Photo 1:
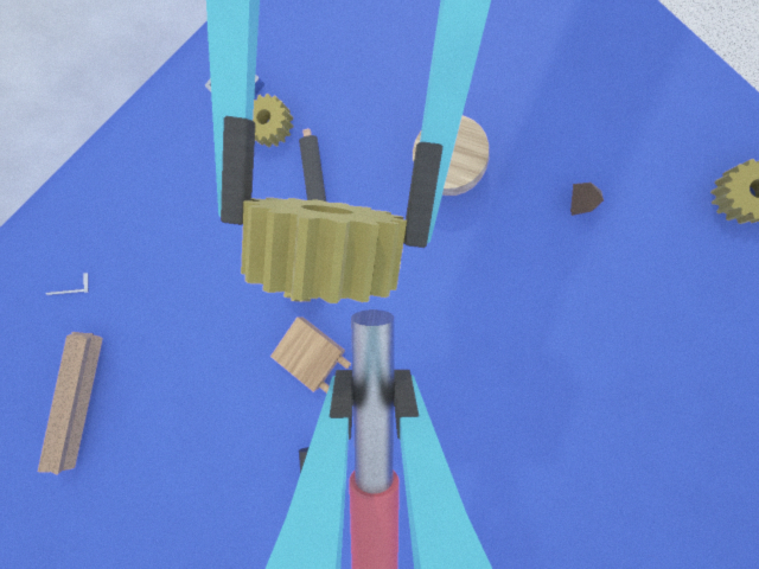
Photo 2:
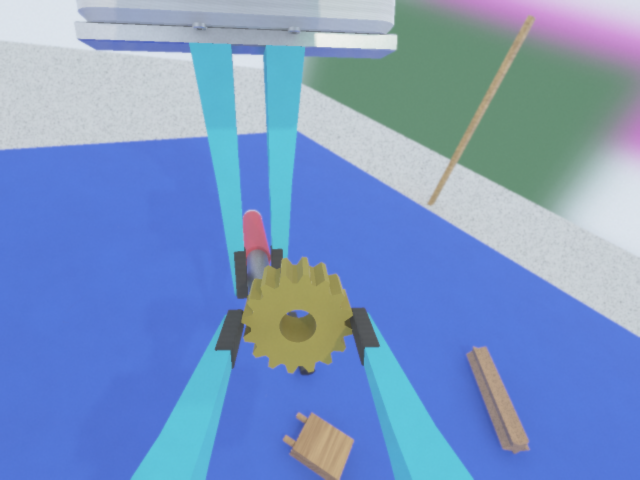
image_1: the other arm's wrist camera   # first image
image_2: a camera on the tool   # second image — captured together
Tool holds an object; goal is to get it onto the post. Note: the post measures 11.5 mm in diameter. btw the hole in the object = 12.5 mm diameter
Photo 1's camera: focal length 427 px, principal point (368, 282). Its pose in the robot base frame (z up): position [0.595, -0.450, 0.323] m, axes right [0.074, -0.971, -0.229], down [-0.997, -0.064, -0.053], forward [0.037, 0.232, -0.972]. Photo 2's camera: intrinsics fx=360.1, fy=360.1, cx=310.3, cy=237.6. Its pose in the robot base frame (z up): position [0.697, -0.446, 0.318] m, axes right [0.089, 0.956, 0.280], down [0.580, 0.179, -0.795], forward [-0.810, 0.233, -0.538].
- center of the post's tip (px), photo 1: (372, 317)
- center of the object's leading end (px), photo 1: (320, 277)
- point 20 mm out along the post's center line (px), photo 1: (372, 243)
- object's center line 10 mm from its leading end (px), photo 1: (324, 237)
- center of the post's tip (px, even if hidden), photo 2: (262, 300)
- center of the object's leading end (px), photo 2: (297, 303)
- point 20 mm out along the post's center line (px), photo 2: (265, 324)
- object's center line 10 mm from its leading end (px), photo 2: (297, 316)
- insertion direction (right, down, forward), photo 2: [-0.18, -0.27, 0.95]
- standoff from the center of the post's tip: 12 mm
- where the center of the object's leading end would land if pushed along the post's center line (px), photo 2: (293, 290)
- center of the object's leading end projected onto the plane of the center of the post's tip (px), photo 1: (322, 323)

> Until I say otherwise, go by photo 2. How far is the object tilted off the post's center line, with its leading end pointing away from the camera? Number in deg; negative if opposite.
0

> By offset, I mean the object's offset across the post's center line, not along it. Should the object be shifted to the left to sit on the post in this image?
Yes

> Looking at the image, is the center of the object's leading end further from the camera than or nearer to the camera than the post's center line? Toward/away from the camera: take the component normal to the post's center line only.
nearer

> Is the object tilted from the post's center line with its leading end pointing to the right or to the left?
right

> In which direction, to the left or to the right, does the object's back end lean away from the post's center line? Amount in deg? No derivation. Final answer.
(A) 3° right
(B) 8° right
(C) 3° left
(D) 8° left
D
